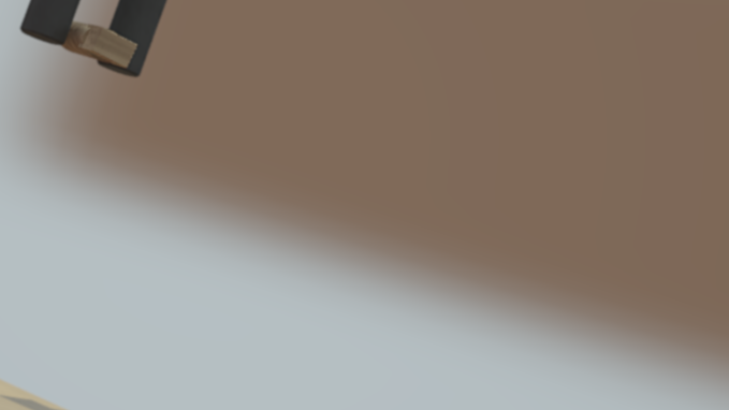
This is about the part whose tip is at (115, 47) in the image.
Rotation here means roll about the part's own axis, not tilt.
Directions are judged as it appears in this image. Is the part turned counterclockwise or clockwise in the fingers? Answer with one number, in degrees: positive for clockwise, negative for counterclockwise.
+3

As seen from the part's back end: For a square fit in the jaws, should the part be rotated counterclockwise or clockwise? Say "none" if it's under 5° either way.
none

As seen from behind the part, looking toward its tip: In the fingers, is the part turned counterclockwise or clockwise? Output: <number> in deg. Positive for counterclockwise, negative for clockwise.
+3
